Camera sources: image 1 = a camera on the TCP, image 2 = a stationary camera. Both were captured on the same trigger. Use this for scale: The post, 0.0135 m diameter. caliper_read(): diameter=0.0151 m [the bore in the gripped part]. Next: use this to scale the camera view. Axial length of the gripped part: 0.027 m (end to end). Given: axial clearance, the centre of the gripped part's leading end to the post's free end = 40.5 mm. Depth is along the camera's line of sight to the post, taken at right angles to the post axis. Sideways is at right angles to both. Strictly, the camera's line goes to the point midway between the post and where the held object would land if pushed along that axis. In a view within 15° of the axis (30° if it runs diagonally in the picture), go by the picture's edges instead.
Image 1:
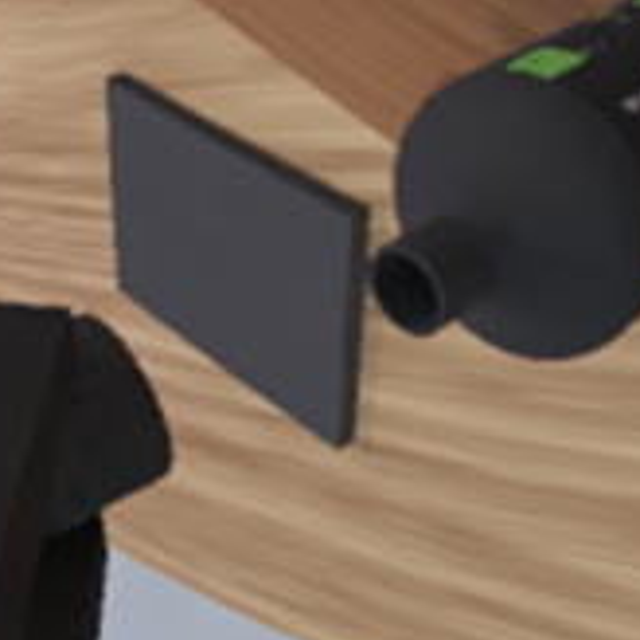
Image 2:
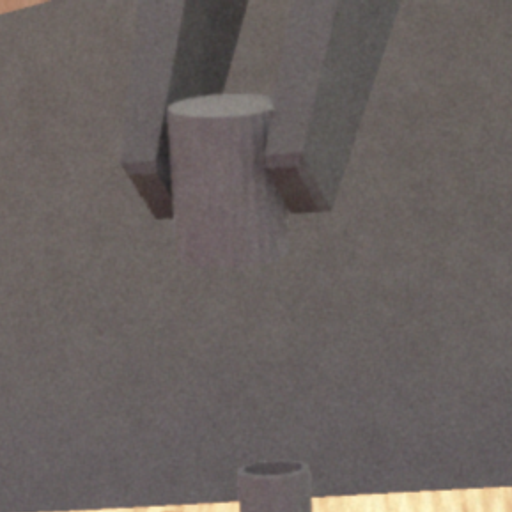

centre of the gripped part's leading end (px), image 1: (121, 395)
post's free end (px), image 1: (405, 292)
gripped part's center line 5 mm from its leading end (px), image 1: (82, 414)
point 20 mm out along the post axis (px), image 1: (292, 360)
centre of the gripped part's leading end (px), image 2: (232, 253)
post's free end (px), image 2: (273, 468)
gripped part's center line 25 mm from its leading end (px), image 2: (225, 114)
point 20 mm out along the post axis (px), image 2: (266, 360)
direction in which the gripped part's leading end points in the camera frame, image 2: [0.06, 0.94, 0.34]
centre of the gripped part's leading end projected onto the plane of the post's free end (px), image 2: (248, 474)
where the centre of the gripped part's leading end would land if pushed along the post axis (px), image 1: (374, 258)
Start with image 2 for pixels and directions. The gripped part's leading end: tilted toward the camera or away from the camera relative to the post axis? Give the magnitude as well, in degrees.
away, 5.6°
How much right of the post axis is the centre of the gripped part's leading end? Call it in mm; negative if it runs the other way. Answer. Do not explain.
-4.7
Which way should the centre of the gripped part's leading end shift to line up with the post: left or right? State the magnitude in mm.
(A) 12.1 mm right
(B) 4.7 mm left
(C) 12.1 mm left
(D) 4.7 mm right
D
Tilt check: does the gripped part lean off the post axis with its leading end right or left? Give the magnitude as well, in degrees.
left, 0.8°
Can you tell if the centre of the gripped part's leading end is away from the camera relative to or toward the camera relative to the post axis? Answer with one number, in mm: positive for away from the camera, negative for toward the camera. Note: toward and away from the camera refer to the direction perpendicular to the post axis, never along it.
-4.0
